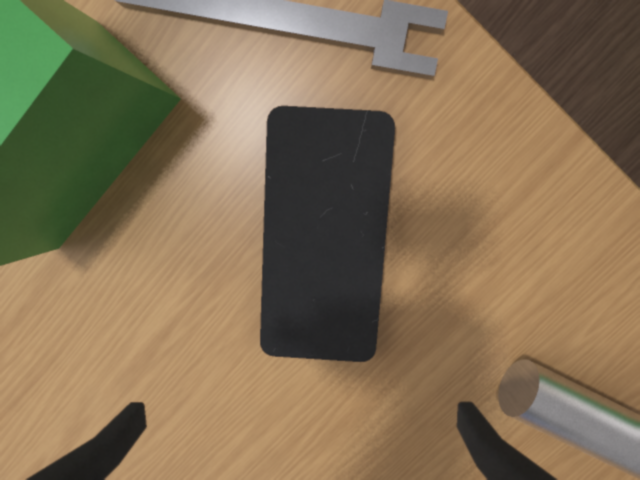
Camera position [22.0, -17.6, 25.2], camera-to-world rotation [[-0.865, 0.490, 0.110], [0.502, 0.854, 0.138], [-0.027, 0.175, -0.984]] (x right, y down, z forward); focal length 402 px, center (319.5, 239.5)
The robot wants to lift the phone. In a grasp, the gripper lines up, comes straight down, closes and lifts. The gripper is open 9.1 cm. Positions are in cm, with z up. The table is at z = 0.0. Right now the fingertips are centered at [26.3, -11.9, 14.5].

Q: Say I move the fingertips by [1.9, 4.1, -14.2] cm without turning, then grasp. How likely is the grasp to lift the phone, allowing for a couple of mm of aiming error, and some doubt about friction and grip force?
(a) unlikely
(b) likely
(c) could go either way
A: b

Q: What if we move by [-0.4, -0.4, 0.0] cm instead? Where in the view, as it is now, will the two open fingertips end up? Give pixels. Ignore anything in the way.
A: [148, 399] and [462, 398]

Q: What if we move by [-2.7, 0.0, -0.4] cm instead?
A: [225, 368] and [535, 367]

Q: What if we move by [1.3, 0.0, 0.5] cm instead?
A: [101, 445] and [421, 446]

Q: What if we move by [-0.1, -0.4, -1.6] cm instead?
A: [164, 373] and [439, 373]

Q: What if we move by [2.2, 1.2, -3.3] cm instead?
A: [155, 412] and [392, 412]

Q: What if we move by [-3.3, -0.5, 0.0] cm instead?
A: [231, 351] and [556, 350]
